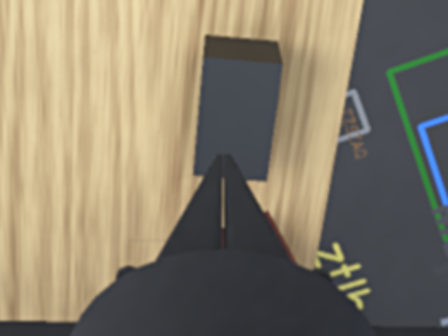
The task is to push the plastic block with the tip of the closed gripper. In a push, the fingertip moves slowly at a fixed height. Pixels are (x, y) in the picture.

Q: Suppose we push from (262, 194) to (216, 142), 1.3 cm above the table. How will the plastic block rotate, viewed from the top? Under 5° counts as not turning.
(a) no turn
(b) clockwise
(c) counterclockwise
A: b
